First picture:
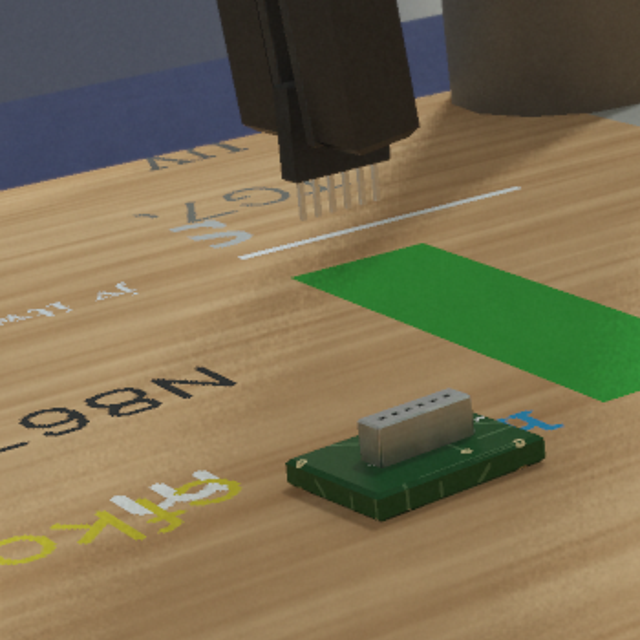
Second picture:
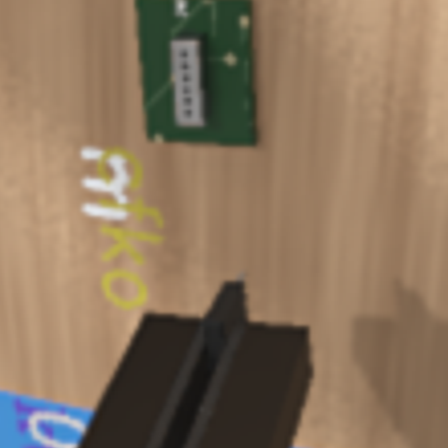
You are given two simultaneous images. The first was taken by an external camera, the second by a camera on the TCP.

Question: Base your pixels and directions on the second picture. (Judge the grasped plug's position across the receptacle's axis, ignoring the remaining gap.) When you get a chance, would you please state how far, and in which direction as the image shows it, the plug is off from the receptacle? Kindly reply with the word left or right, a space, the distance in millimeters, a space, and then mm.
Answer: right 22.0 mm
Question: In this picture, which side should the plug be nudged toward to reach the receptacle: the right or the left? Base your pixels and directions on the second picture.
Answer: It should be nudged toward the left.
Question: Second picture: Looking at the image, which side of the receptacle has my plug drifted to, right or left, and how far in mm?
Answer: Right, 22.0 mm
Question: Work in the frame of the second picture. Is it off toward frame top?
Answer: No
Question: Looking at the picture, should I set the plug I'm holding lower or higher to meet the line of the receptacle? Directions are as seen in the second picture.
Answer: higher
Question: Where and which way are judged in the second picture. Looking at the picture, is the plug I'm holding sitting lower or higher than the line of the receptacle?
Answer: lower
